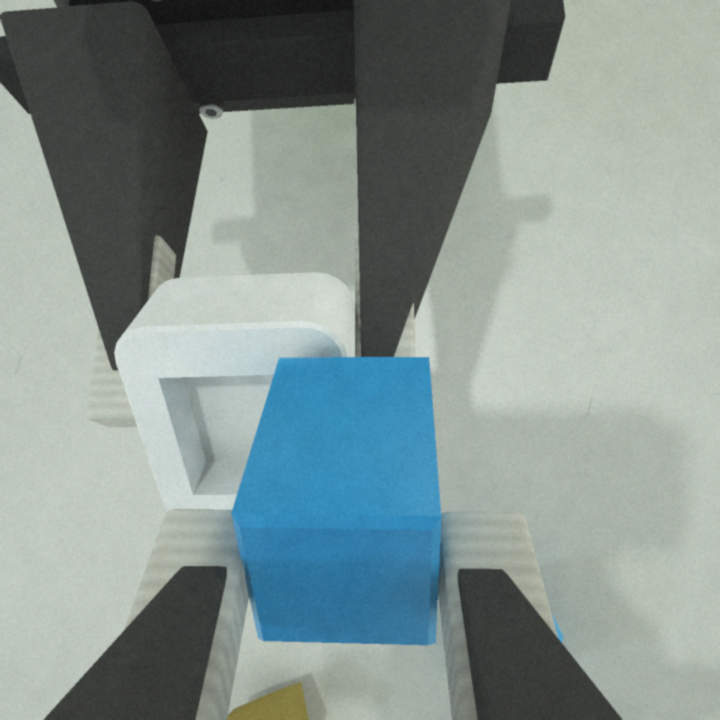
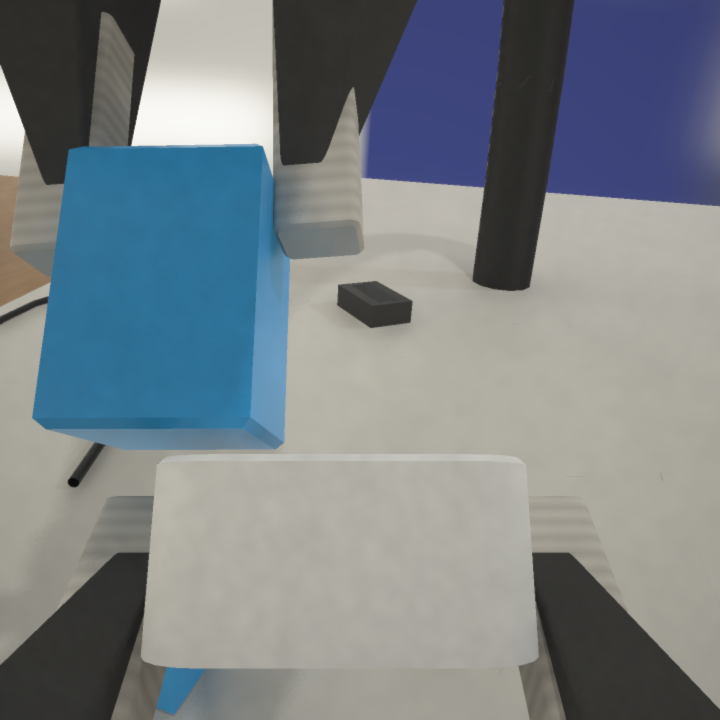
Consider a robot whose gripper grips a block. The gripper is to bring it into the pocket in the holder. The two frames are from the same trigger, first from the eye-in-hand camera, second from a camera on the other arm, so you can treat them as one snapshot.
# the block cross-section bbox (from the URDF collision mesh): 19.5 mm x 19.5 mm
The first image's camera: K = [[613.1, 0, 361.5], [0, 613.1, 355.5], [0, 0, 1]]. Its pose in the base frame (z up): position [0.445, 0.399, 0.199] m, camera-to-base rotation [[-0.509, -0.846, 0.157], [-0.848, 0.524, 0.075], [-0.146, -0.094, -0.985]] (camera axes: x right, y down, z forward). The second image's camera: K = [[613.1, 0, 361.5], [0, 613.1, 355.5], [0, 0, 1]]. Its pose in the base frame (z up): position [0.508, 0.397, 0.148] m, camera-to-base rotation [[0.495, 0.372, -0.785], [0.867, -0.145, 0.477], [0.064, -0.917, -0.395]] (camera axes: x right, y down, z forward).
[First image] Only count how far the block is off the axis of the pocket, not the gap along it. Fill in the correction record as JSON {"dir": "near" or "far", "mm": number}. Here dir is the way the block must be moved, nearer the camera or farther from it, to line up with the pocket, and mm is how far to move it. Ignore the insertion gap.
{"dir": "far", "mm": 10.9}

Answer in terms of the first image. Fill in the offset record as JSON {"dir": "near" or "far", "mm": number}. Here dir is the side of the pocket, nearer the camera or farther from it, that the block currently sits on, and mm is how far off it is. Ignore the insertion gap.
{"dir": "near", "mm": 10.9}

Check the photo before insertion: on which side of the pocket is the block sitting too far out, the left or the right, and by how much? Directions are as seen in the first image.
The right, 14.2 mm

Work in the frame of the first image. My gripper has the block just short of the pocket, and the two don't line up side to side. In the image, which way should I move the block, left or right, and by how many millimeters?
Left, 14.2 mm

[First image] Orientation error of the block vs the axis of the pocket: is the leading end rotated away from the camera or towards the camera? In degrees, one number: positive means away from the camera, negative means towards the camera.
0

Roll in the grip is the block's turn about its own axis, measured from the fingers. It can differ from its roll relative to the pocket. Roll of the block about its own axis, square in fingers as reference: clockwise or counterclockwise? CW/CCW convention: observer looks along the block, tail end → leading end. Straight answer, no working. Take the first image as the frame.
counterclockwise

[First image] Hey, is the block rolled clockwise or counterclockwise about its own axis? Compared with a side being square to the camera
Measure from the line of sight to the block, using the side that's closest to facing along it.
counterclockwise

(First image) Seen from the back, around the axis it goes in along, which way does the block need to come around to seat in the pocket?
Counterclockwise

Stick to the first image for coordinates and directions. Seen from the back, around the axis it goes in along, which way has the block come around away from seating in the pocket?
Clockwise
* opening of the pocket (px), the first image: (251, 438)
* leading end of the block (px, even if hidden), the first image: (357, 412)
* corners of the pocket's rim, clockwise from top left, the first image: (158, 377), (318, 373), (334, 493), (192, 495)
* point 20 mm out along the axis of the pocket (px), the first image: (217, 544)
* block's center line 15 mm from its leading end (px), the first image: (349, 490)
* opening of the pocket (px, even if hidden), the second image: (338, 470)
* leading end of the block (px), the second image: (175, 440)
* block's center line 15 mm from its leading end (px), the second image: (186, 303)
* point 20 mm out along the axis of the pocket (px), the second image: (340, 302)
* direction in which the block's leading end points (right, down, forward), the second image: [0.00, 0.97, -0.25]
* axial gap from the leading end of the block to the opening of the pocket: 2.6 mm
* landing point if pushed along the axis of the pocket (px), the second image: (173, 466)
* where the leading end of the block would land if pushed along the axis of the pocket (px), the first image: (358, 401)

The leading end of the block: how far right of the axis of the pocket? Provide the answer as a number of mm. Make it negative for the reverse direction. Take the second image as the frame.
-17.5
